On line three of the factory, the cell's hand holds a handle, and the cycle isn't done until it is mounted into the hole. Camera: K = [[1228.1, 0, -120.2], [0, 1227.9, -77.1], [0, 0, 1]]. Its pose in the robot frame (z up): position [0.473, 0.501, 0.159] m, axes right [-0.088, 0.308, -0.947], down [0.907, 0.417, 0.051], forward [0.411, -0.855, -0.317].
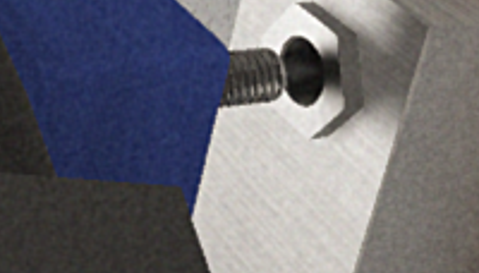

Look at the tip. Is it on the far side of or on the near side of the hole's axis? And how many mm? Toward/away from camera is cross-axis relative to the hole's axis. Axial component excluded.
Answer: 0 mm

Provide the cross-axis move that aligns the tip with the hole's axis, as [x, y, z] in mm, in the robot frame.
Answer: [0.0, 0.0, 0.0]

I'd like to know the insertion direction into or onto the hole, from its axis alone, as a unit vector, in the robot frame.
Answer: [0.00, 0.00, -1.00]

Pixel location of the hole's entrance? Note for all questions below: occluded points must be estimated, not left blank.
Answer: (300, 70)

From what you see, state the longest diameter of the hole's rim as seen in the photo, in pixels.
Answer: 66 px

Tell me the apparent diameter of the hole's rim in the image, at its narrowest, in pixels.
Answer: 41 px

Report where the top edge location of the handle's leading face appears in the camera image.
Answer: (265, 47)

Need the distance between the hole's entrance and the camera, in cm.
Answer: 18.6 cm

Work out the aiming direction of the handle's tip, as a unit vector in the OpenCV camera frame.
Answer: [0.95, -0.05, 0.32]

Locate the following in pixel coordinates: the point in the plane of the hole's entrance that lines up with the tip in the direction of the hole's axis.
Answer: (300, 70)

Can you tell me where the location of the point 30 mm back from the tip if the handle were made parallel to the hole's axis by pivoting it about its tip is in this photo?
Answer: (79, 94)
